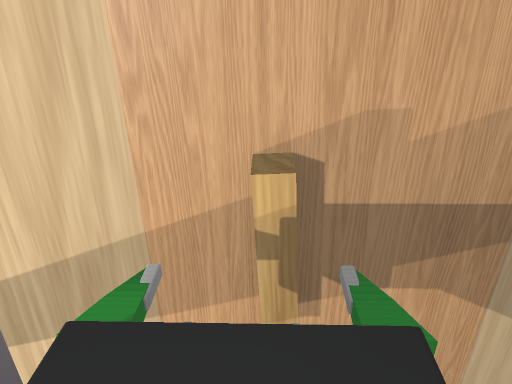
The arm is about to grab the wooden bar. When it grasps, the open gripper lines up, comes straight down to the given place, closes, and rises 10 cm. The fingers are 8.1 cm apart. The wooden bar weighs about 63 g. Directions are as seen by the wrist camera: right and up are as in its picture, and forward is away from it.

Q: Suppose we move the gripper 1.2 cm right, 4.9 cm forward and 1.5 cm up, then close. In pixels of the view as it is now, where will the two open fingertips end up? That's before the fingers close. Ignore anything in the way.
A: (202, 226) and (341, 227)

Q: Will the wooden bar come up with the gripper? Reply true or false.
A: false

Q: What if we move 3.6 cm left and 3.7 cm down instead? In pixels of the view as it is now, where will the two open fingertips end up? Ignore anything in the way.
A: (83, 349) and (259, 352)

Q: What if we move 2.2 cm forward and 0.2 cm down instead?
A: (172, 264) and (330, 266)
